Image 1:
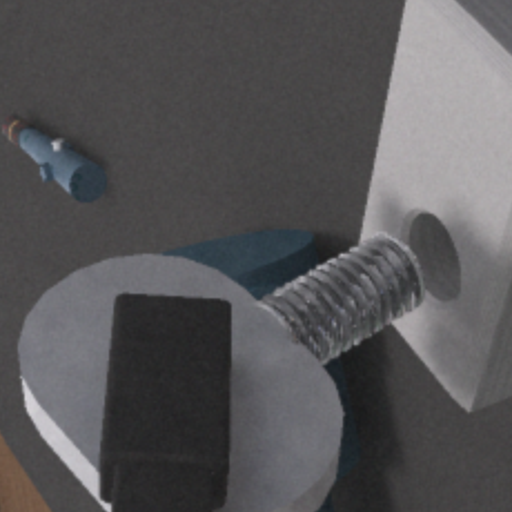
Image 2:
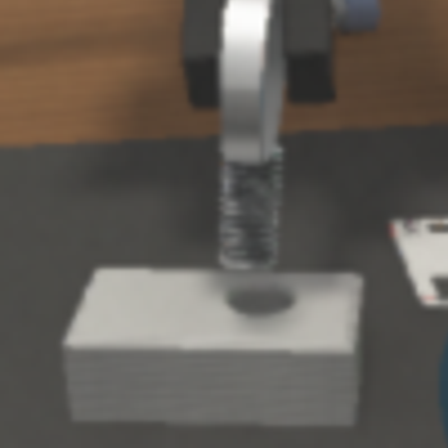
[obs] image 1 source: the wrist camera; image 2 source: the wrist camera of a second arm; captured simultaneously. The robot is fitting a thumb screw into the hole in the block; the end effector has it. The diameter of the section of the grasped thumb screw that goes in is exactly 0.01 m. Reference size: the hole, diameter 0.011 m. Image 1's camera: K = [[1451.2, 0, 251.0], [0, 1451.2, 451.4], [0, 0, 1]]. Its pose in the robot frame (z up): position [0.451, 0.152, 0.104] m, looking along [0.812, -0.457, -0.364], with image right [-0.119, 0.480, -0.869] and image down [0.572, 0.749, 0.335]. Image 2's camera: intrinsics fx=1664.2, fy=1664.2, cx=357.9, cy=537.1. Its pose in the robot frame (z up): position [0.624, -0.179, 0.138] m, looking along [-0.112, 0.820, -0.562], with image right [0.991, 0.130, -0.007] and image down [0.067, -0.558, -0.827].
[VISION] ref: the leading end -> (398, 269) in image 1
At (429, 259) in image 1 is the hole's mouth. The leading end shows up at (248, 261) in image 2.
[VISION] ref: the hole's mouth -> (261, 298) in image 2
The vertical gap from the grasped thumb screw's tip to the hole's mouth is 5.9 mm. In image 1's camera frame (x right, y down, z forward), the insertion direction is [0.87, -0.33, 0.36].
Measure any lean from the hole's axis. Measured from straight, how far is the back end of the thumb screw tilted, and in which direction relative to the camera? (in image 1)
3°, toward the camera
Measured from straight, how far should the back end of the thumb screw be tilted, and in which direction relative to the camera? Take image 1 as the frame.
3°, away from the camera
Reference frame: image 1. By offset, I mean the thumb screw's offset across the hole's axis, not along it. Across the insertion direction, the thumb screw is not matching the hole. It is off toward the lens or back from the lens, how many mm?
Toward the lens, 3 mm.
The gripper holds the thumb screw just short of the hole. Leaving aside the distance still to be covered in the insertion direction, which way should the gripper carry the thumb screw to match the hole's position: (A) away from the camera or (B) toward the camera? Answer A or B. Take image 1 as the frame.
A
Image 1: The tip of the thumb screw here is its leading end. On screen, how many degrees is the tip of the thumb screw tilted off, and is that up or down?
9°, up
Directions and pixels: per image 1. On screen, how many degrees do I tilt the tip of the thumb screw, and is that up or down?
9°, down
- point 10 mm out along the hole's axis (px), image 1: (358, 284)
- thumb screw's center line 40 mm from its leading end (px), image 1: (113, 435)
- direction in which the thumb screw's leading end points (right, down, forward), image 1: [0.79, -0.48, 0.39]
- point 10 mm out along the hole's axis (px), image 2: (258, 242)
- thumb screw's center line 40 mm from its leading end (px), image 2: (258, 9)
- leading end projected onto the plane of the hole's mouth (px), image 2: (249, 293)
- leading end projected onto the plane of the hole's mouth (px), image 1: (440, 255)
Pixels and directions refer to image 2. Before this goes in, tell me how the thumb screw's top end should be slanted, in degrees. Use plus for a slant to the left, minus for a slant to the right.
+5°
